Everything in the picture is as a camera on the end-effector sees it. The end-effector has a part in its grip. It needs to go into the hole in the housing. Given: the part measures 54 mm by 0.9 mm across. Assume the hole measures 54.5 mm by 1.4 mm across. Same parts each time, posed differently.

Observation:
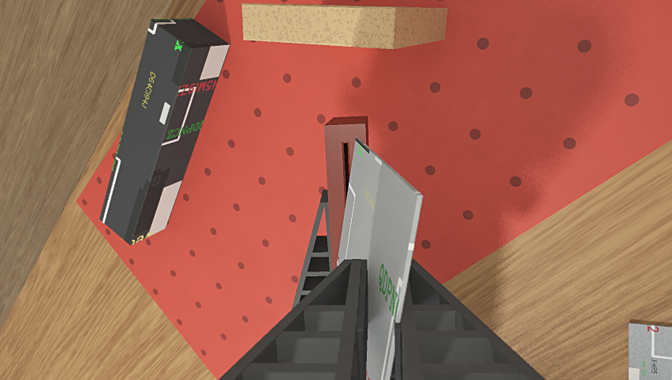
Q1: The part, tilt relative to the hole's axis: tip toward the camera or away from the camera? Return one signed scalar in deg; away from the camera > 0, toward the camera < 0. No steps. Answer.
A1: 2
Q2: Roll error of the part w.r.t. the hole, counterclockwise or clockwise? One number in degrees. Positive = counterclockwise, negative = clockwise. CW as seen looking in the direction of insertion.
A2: -11
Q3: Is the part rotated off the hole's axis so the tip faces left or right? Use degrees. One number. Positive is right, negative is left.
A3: -9
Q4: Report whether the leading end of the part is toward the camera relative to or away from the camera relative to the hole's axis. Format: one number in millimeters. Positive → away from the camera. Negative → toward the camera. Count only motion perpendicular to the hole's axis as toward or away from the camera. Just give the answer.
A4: -3.8
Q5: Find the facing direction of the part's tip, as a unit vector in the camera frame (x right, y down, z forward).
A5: [-0.10, -0.21, 0.97]
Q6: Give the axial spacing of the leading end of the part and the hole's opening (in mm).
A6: 12.9 mm

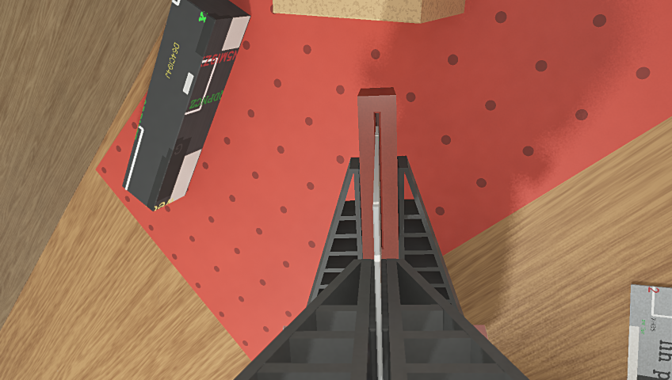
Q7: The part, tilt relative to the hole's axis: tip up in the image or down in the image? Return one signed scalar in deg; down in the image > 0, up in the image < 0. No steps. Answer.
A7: 0
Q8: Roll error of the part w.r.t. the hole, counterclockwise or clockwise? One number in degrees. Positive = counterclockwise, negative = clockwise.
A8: 0
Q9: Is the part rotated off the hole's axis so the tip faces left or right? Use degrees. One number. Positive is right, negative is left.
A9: 0
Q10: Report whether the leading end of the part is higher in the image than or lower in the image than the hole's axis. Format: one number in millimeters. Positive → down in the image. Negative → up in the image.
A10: 0.2
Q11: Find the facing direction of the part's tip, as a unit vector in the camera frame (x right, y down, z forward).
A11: [0.06, -0.27, 0.96]
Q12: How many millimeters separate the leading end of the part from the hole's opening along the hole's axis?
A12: Can't tell exactly when looking along the axis: about 23 to 44 mm. A look from the side would help.

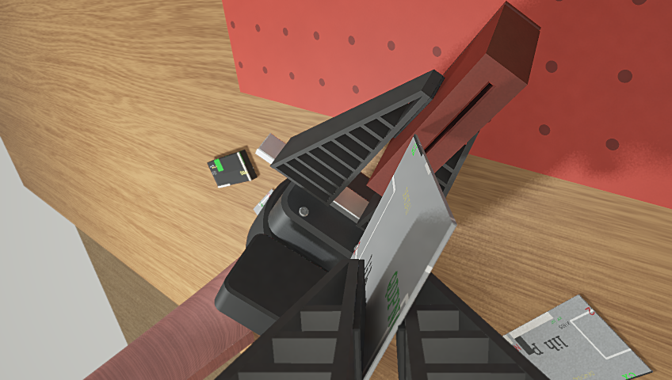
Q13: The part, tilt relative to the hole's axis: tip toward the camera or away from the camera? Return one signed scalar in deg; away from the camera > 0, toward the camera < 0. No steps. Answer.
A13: 30
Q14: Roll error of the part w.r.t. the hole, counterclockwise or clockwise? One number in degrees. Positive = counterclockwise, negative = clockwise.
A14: 10
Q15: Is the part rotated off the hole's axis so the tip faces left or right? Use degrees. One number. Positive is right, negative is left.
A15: -9
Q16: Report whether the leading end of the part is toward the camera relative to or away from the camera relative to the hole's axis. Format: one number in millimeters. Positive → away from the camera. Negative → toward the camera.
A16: 22.7
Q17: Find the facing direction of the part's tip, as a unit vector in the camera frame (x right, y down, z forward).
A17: [0.06, -0.27, 0.96]
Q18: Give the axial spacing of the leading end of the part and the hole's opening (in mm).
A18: 14.6 mm

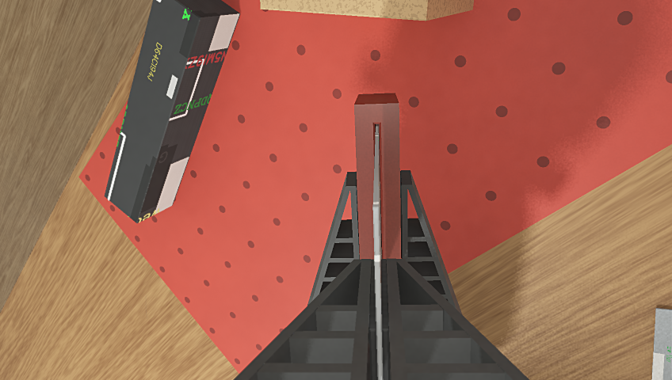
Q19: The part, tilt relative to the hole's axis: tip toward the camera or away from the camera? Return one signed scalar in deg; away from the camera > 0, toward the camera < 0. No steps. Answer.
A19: 0
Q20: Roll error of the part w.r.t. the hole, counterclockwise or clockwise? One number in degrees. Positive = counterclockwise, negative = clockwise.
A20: 0
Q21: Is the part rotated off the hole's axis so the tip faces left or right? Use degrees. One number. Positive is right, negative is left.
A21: 0
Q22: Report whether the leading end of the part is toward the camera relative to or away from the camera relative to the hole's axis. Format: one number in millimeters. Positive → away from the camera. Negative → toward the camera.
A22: 0.0
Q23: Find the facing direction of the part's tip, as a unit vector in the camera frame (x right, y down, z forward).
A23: [0.06, -0.27, 0.96]
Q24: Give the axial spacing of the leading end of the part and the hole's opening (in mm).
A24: 2.8 mm

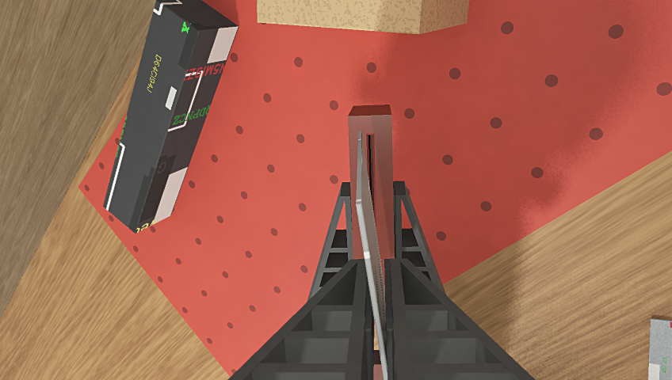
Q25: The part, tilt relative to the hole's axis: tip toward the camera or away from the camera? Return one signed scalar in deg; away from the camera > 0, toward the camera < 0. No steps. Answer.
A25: 0
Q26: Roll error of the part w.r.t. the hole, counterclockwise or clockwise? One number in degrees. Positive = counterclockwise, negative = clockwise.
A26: 7
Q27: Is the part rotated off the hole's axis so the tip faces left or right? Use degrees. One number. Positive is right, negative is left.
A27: -2
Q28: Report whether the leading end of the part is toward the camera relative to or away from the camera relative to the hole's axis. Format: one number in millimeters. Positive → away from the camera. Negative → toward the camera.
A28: -2.5
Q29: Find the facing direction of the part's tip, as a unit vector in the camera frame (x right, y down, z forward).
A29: [0.03, -0.25, 0.97]
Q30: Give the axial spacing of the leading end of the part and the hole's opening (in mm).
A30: 3.9 mm

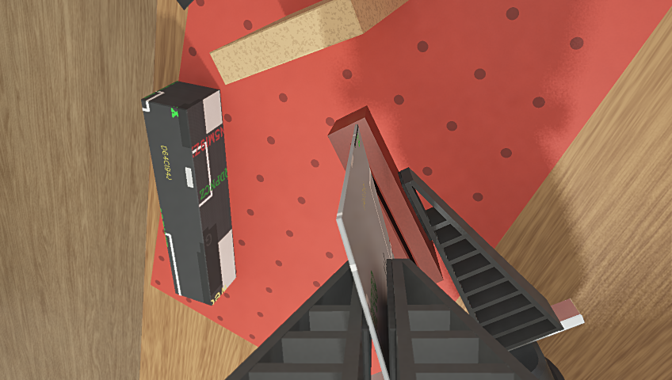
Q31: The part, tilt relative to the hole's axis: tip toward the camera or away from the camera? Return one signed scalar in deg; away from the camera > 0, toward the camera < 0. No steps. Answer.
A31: -2
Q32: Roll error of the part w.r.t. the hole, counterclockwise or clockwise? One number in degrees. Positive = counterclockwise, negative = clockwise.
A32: -11
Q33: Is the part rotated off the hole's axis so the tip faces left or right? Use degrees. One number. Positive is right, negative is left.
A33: 0
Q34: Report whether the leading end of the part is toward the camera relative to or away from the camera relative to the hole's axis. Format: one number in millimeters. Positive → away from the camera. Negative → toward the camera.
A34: -7.3
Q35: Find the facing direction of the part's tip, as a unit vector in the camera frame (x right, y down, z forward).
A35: [0.05, -0.30, 0.95]
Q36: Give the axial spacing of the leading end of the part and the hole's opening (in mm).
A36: 12.3 mm

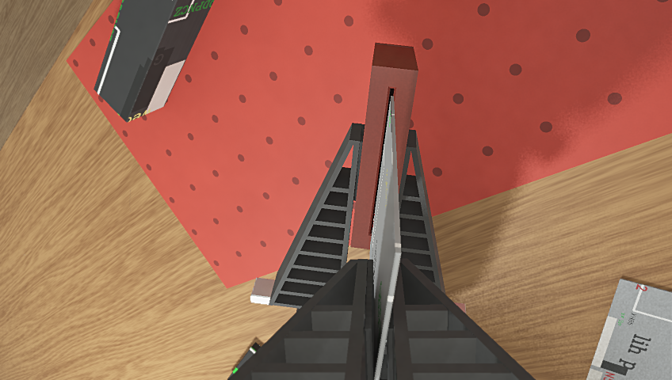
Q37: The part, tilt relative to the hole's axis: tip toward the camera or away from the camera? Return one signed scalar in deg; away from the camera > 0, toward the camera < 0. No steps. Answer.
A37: 0
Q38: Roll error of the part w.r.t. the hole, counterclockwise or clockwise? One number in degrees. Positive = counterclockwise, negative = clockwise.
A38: 0
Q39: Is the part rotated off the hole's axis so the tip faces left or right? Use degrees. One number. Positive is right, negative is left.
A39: 0
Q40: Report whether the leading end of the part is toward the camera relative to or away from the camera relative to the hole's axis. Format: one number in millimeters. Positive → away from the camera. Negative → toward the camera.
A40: 0.0
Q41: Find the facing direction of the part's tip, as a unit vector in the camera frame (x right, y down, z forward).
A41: [0.07, -0.44, 0.89]
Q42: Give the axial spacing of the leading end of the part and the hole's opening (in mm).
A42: 7.1 mm

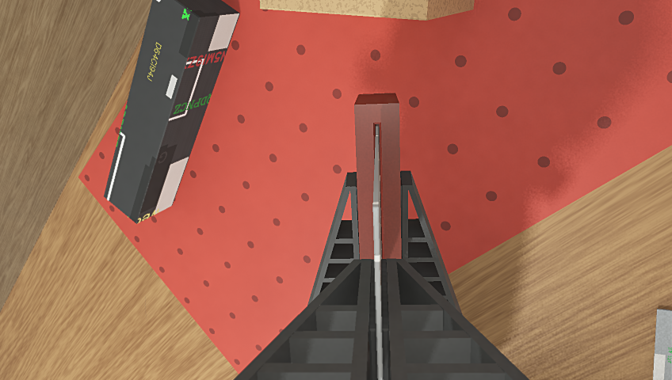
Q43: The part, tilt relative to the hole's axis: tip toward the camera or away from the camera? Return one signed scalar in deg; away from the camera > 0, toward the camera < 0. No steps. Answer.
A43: 0
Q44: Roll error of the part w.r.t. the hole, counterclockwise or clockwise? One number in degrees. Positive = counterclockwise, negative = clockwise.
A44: 0
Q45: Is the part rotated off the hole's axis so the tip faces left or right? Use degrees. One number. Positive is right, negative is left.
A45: 0
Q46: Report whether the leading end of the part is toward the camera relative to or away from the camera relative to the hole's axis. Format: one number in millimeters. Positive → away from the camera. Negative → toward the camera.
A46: 0.1
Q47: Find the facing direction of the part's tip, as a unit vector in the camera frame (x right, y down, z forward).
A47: [0.06, -0.27, 0.96]
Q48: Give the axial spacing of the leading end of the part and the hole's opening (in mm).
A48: 1.9 mm
